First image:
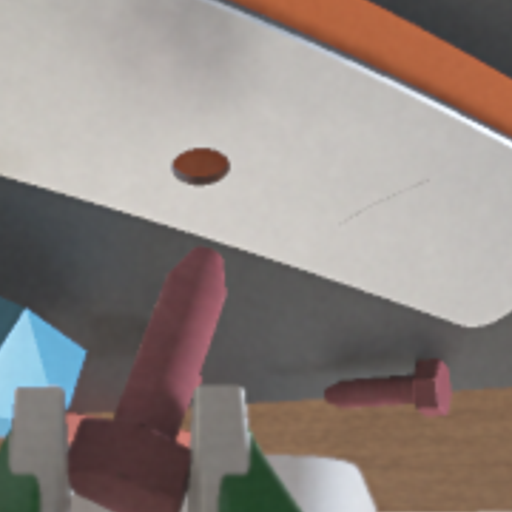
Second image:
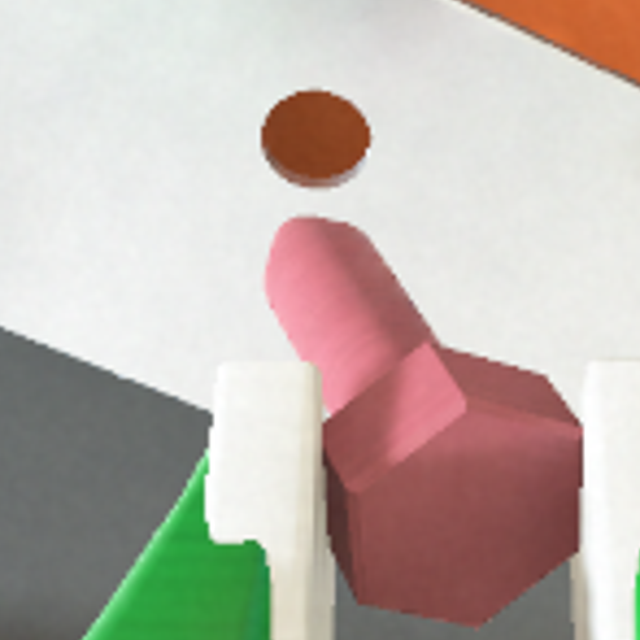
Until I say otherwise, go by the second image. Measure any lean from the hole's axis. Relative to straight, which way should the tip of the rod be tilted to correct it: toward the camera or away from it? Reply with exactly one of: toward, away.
toward

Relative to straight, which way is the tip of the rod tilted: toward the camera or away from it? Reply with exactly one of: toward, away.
away

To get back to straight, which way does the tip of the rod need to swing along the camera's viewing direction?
Toward the camera

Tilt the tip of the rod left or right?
Right

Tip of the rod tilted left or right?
Left

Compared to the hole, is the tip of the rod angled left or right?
Left.
